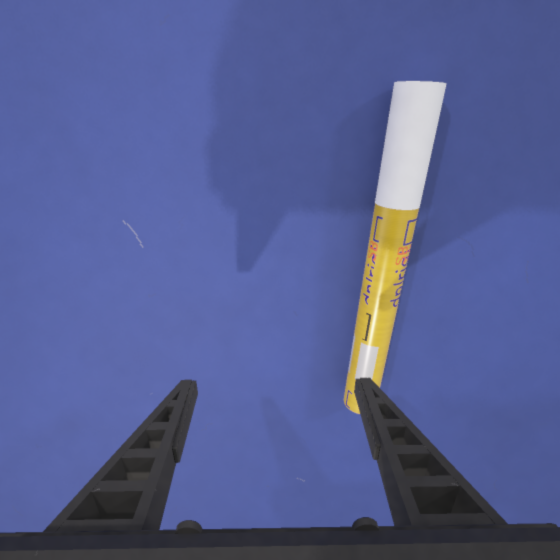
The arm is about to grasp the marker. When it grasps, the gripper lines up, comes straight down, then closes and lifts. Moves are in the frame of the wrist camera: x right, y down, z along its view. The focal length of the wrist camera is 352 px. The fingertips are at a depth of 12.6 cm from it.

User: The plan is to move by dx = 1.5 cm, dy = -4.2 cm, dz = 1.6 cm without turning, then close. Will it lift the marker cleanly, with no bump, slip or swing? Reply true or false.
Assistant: false

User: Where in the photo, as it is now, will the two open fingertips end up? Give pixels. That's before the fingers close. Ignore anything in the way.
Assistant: [243, 271] and [382, 269]

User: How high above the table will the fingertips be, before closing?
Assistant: 1.0 cm

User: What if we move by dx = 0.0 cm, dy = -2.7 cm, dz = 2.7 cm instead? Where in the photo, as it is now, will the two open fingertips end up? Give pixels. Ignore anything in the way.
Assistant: [212, 305] and [341, 304]

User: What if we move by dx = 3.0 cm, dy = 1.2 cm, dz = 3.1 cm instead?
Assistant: [282, 393] and [407, 391]

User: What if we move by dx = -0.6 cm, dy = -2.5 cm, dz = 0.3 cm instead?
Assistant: [182, 316] and [336, 315]

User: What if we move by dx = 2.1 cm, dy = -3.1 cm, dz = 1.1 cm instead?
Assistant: [257, 297] and [401, 296]

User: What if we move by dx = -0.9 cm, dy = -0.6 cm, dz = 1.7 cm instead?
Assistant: [183, 359] and [322, 358]

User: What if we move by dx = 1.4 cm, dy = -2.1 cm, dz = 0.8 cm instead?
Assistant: [238, 323] and [385, 322]

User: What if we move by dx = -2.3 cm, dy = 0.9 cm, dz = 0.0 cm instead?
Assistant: [131, 413] and [289, 411]
